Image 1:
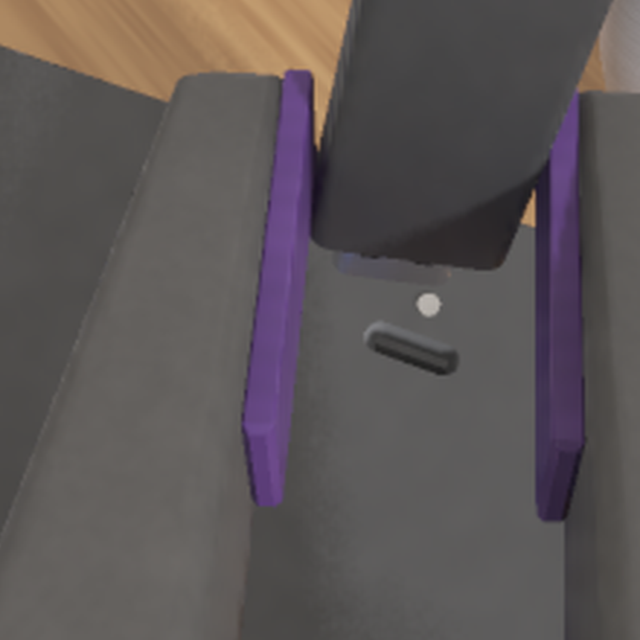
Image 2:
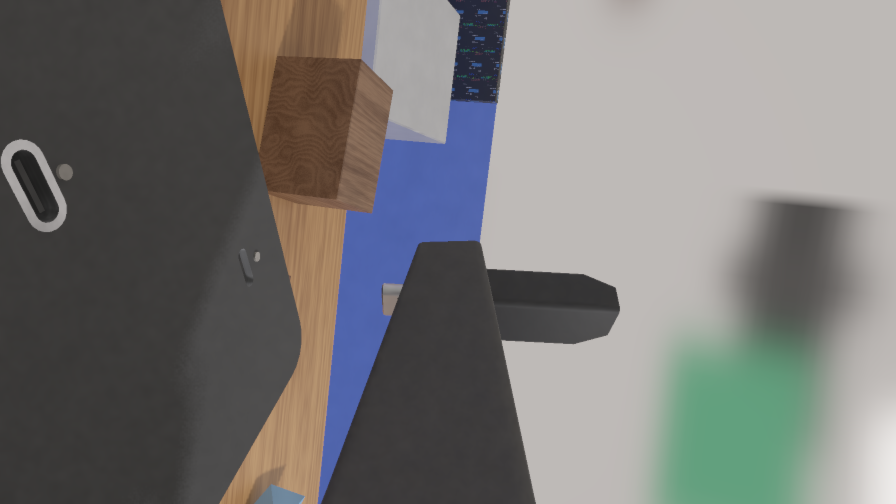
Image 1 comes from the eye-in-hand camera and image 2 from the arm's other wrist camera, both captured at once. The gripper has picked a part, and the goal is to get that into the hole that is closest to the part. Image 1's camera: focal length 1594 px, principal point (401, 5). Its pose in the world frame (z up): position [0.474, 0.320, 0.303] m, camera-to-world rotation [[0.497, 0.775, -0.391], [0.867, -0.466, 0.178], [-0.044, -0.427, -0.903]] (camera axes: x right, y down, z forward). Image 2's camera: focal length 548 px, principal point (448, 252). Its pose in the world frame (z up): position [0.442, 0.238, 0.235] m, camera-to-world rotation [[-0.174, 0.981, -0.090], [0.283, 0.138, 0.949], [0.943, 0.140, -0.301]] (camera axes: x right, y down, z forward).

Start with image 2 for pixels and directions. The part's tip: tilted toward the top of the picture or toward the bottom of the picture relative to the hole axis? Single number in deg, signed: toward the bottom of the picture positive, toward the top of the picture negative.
1

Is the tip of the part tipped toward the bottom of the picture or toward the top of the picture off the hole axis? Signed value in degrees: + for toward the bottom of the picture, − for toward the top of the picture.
1

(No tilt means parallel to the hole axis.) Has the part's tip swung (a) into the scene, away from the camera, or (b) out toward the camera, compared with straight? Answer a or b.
b

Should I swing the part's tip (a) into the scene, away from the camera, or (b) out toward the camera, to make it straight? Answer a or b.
a

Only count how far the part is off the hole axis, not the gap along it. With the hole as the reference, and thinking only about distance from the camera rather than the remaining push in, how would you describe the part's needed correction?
Further from the camera

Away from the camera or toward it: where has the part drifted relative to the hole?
Toward it

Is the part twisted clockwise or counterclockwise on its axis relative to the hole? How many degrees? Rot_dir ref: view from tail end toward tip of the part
17° counterclockwise
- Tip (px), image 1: (391, 267)
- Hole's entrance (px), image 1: (412, 348)
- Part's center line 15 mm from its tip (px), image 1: (430, 141)
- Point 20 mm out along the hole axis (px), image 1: (416, 250)
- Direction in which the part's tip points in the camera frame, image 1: [-0.17, 0.64, 0.75]
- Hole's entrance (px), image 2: (246, 268)
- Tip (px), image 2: (382, 299)
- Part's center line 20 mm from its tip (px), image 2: (491, 305)
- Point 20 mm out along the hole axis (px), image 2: (340, 274)
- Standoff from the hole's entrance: 30 mm
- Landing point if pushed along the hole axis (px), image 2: (230, 288)
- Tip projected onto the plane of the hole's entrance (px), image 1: (389, 417)

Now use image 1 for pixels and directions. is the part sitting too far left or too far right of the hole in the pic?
too far left

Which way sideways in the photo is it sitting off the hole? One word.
left
